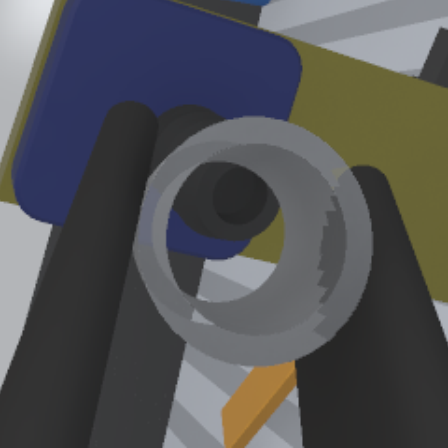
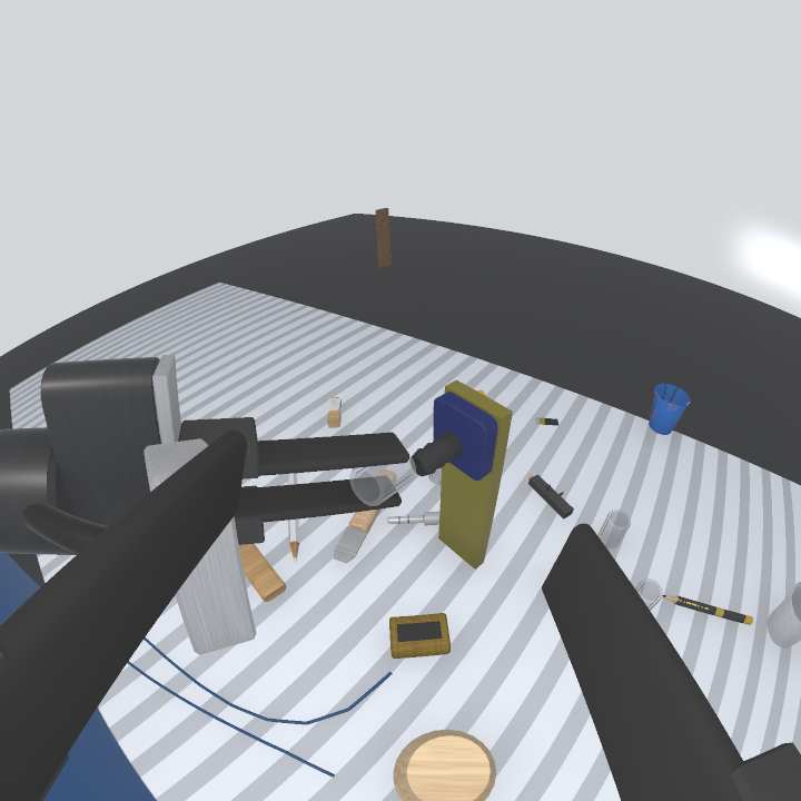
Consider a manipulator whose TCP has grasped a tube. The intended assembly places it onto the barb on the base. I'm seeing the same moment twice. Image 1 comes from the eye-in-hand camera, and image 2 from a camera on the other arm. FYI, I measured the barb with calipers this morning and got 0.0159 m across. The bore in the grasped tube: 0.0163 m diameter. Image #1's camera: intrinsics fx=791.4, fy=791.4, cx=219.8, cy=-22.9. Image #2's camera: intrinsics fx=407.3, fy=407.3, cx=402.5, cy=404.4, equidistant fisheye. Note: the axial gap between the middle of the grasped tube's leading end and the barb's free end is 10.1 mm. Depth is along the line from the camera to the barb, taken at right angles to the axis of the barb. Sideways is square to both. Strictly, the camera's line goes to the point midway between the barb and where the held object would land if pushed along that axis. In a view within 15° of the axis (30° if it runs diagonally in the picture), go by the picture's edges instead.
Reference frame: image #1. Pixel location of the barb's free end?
(240, 195)
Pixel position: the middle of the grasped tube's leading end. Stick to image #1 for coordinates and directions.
(218, 230)
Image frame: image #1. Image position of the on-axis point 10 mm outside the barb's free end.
(267, 218)
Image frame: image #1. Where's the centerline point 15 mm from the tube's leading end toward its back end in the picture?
(237, 233)
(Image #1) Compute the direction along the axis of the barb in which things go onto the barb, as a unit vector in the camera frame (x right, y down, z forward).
[-0.31, -0.02, 0.95]
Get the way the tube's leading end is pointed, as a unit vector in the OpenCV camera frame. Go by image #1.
[-0.13, 0.28, 0.95]
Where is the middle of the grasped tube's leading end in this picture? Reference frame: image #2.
(399, 465)
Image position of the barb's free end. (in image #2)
(417, 466)
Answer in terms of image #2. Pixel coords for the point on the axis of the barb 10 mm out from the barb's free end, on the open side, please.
(403, 475)
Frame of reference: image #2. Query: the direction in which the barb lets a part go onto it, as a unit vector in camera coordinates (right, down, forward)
[0.76, -0.40, 0.51]
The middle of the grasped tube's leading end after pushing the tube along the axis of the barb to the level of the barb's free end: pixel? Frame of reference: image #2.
(413, 456)
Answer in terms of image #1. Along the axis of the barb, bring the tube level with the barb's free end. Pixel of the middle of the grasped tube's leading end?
(195, 205)
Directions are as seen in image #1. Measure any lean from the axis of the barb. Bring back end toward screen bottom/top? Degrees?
Toward screen bottom, 17.3°
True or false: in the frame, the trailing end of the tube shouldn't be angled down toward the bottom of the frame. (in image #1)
False
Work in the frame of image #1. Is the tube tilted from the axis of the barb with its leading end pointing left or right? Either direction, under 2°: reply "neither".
right
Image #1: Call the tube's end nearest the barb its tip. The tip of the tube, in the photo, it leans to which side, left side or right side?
right
